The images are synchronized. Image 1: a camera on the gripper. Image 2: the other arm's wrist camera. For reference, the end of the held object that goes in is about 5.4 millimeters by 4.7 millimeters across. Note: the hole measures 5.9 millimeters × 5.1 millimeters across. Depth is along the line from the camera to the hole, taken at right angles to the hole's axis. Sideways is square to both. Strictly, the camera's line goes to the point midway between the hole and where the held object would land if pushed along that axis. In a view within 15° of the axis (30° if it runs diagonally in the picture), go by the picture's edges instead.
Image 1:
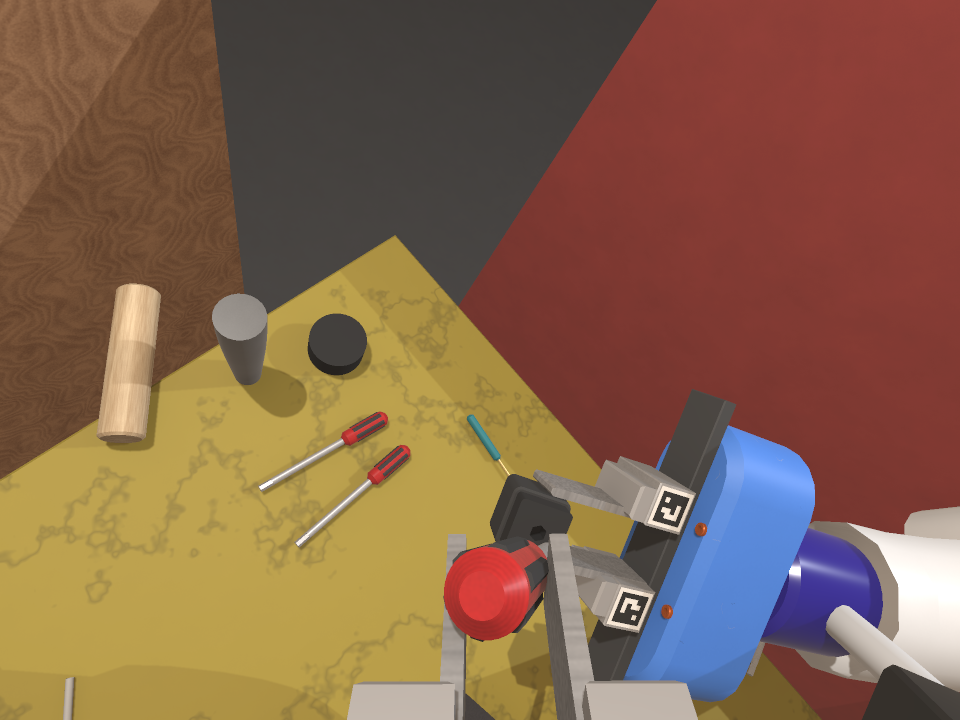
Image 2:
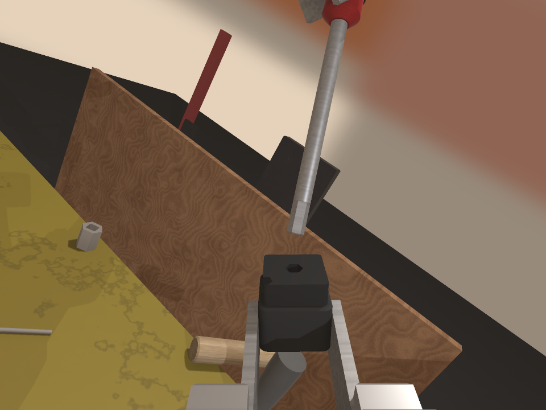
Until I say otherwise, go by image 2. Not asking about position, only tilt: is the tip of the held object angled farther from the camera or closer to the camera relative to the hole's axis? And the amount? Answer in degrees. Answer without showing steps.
25° closer
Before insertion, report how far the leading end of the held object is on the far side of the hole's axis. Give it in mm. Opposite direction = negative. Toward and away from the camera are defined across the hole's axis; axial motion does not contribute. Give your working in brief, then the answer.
Image 2: tip at (295,234), hole at (294,268)
Image 1: tip at (549,549), hole at (538,533)
Let g be the gap along the axis, d the offset away from image 2's camera, and s the offset to the right in image 2
s ≈ 0.2 mm
In image 2 it looks 10.3 mm out along the axis: 0.87 g + 0.5 d = 10.3
In image 1 it looks 6.1 mm out along the axis: 0.43 g - 0.71 d - 0.56 s = 6.1
Solving: g = 12.5 mm, d = -1.2 mm
Answer: -1.2
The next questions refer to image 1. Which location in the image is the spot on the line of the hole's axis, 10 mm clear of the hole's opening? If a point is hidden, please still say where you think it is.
(544,545)
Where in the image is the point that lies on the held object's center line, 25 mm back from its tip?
(542,555)
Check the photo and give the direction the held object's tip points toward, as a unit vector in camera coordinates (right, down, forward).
[0.20, 0.25, 0.95]
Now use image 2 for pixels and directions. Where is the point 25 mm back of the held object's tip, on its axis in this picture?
(311,155)
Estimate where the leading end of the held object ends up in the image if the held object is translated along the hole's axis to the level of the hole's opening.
(294,270)
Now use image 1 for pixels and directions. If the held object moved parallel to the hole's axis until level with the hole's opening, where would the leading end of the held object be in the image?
(541,534)
